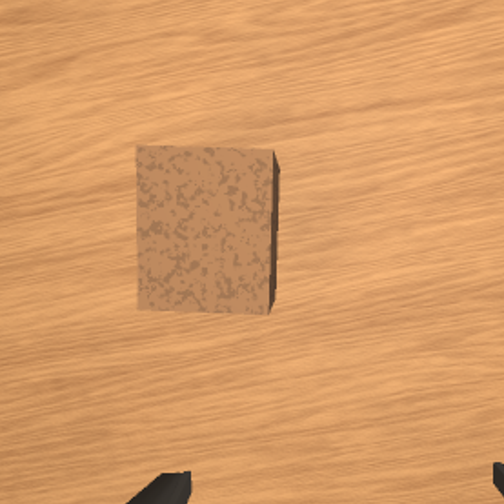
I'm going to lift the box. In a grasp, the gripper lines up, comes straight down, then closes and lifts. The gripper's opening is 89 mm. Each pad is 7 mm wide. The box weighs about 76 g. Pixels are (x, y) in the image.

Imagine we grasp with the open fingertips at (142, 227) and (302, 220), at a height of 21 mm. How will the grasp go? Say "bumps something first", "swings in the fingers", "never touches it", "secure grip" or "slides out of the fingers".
secure grip
